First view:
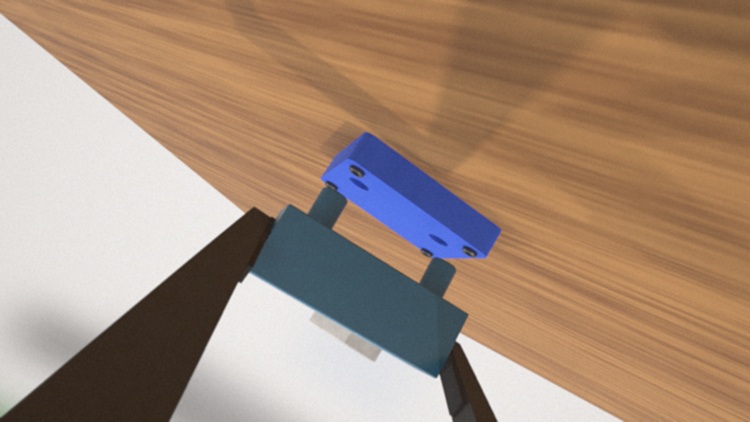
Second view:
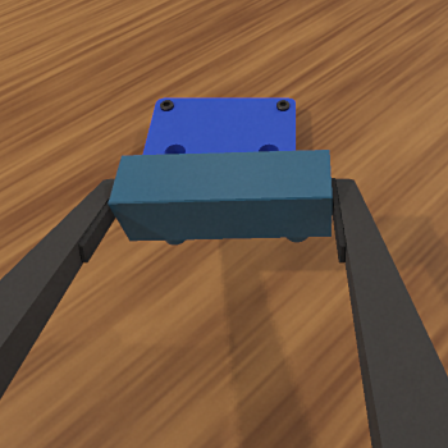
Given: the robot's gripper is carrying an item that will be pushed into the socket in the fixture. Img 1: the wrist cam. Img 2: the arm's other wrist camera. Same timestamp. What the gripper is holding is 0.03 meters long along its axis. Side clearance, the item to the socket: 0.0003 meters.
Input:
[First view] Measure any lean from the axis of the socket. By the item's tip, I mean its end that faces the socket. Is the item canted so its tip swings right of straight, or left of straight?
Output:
Left

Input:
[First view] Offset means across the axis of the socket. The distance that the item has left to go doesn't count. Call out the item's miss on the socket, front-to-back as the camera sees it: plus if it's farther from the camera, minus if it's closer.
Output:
-50.1 mm

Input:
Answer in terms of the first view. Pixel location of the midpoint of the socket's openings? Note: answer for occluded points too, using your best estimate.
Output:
(399, 212)

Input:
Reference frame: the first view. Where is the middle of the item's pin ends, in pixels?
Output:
(392, 229)

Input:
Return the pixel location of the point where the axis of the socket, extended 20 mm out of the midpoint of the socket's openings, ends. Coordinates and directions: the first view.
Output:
(372, 256)

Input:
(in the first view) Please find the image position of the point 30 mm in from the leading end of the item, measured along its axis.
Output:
(339, 322)

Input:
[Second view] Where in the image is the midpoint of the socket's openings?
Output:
(221, 152)

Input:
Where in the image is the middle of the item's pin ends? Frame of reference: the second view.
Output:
(236, 233)

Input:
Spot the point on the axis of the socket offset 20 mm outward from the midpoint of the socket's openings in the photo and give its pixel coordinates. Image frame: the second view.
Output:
(216, 117)

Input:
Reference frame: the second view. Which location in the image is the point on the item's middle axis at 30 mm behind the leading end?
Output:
(222, 176)

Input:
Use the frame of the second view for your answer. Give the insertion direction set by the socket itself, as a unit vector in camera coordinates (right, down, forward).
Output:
[0.00, 0.64, 0.76]

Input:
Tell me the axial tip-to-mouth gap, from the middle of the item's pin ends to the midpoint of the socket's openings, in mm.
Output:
18.1 mm

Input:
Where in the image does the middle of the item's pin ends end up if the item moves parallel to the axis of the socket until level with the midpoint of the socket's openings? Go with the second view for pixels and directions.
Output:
(241, 261)

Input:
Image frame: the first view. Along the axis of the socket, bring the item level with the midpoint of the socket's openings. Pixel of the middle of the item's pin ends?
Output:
(423, 177)

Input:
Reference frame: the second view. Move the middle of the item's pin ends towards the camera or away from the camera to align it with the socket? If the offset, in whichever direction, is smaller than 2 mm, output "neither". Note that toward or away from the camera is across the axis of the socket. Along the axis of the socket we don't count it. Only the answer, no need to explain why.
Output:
away

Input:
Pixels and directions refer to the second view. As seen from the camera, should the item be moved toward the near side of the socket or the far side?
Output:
far
